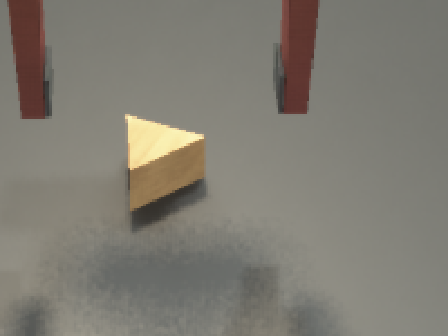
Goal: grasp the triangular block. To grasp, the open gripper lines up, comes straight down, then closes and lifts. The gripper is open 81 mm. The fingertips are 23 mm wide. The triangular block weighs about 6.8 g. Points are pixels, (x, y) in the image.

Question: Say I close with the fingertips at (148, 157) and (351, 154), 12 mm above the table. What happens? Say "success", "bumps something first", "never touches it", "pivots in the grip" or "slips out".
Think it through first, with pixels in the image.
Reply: Way in: a finger hits the triangular block at (144, 158).
Answer: bumps something first
